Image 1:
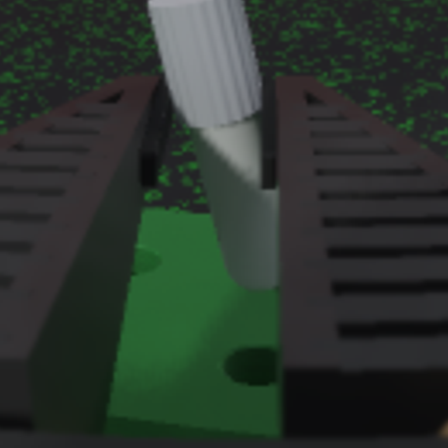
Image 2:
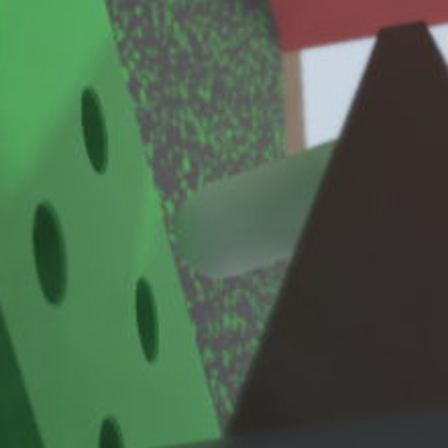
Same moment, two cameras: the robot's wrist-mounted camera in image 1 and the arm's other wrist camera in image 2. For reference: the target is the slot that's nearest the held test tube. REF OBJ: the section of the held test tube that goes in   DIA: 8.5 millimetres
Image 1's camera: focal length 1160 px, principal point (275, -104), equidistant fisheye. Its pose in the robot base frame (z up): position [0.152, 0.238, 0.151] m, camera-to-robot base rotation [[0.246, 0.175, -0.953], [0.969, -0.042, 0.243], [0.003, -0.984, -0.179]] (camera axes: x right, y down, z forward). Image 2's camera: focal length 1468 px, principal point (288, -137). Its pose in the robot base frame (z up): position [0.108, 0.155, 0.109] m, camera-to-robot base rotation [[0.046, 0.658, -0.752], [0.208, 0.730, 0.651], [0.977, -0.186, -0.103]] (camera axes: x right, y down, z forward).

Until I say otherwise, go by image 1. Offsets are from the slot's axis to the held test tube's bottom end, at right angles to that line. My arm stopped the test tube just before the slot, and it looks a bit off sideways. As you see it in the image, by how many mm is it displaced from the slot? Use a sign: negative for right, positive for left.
-0.9 mm
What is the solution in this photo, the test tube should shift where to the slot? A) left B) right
A
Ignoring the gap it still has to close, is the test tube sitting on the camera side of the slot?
Yes
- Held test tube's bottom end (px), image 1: (265, 286)
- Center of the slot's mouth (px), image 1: (258, 364)
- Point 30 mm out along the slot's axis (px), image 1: (257, 154)
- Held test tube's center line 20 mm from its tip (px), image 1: (229, 141)
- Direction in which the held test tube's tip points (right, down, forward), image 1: [0.21, 0.96, 0.17]
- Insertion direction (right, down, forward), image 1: [0.00, 0.98, 0.18]
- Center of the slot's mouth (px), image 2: (50, 253)
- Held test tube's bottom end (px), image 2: (179, 245)
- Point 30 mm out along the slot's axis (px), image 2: (364, 201)
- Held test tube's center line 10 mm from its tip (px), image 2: (276, 209)
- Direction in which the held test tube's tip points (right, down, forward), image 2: [-0.91, 0.37, 0.19]
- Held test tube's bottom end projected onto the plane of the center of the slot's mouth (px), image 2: (52, 266)
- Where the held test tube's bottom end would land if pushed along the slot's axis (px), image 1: (265, 367)
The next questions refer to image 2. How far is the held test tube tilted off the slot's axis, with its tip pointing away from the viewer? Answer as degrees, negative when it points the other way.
8
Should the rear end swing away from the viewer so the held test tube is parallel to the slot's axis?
Yes
